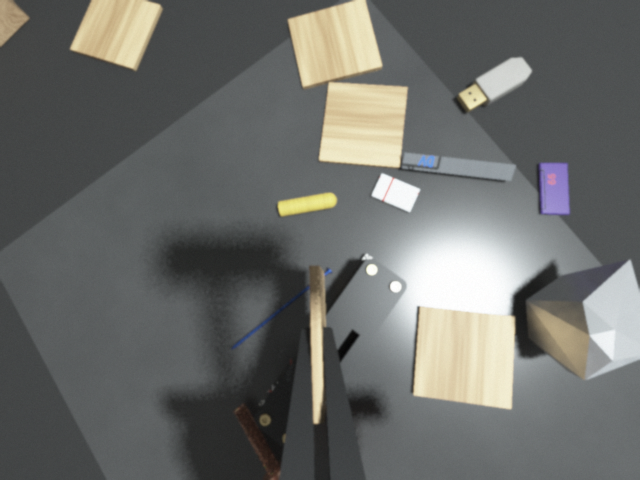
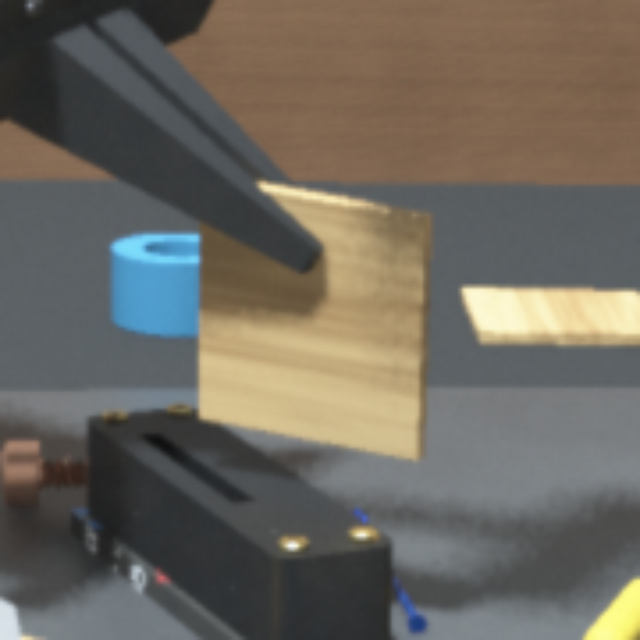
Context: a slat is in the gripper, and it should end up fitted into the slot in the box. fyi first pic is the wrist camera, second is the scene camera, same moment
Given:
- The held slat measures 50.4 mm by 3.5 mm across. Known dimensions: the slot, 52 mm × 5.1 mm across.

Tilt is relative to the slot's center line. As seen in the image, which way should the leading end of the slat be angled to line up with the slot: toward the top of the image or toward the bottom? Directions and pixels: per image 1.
top
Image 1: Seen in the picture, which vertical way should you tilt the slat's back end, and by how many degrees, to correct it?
Down, 2°
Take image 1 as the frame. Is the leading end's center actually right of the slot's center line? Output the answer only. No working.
no
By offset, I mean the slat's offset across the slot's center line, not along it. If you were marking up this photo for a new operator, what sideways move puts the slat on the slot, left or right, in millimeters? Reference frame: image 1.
Right, 1.5 mm
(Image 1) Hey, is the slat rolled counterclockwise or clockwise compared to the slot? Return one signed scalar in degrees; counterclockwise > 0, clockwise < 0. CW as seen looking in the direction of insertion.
38
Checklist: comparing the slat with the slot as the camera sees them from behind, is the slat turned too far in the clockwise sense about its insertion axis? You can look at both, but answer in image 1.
No
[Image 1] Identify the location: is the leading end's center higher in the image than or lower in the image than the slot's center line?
higher
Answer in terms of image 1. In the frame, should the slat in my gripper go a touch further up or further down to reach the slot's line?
down
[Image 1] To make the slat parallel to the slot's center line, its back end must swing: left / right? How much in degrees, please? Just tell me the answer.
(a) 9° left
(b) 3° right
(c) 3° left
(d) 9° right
c
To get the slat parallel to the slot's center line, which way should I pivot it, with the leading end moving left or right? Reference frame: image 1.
right
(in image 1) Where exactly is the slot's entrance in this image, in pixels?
[327, 373]
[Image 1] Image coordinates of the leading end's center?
[322, 323]
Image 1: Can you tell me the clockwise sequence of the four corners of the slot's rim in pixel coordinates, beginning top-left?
[352, 328], [360, 334], [301, 418], [293, 411]
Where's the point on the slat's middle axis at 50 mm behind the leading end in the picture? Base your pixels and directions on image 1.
[316, 340]
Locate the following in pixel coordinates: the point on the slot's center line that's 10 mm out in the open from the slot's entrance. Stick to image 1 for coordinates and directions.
[325, 379]
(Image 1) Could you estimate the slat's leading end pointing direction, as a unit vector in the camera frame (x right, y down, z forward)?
[0.05, 0.14, 0.99]
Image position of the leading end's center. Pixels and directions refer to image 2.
[311, 437]
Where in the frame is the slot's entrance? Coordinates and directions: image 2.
[194, 467]
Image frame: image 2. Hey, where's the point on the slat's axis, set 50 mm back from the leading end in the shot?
[315, 209]
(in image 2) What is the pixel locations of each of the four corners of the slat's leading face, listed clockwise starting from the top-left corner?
[198, 418], [207, 414], [424, 456], [417, 461]
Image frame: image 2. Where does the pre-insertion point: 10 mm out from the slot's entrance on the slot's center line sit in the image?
[195, 422]
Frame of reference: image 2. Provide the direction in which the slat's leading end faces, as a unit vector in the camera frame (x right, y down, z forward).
[-0.11, 0.94, 0.34]
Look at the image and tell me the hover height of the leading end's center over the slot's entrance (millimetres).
10.7 mm
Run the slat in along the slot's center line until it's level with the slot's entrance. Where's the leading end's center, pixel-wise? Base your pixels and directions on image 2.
[310, 485]
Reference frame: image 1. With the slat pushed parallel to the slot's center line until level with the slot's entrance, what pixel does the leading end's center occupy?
[324, 320]
